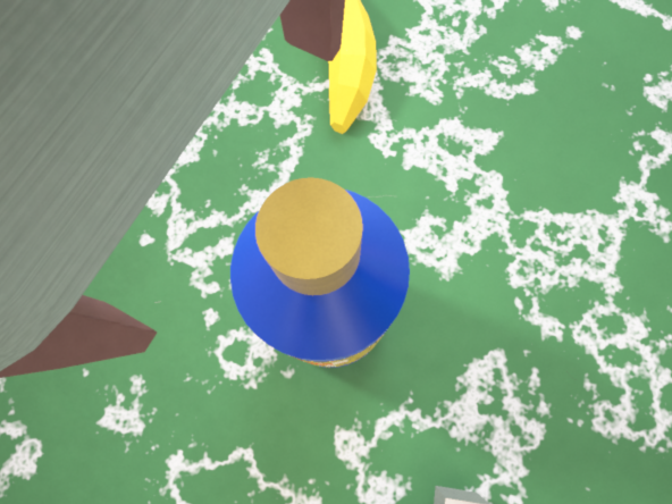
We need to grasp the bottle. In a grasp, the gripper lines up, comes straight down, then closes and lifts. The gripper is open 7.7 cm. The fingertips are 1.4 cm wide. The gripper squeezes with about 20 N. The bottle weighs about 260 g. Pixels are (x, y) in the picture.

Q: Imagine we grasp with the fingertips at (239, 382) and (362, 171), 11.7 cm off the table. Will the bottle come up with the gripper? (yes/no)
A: yes
